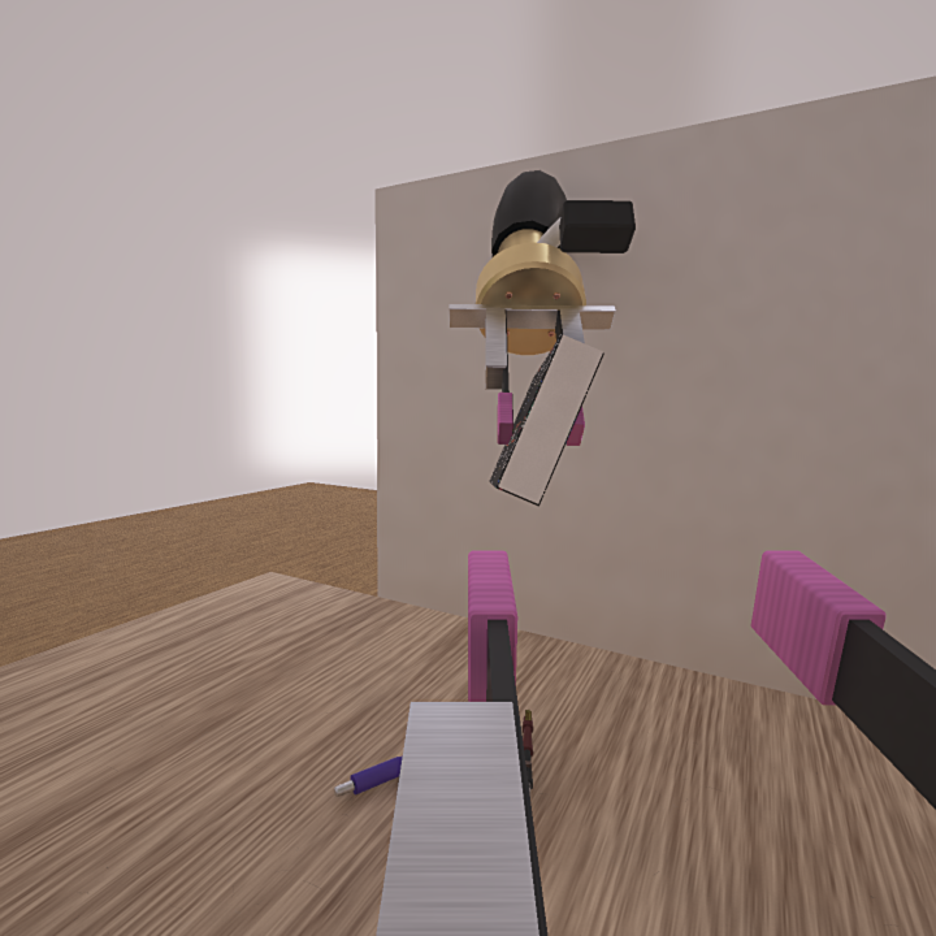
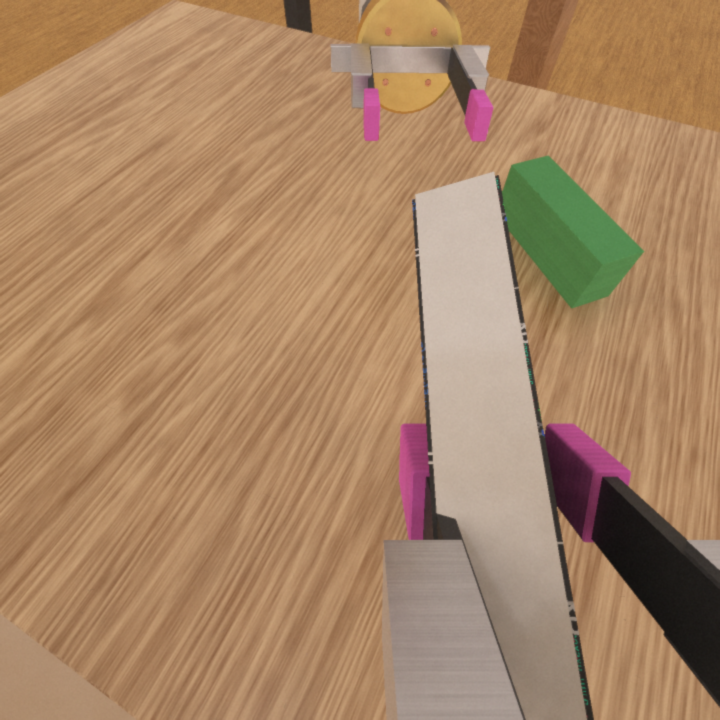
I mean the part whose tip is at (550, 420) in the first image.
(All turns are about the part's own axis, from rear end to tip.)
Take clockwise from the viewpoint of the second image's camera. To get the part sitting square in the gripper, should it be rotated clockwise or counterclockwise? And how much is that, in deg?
clockwise, 22°
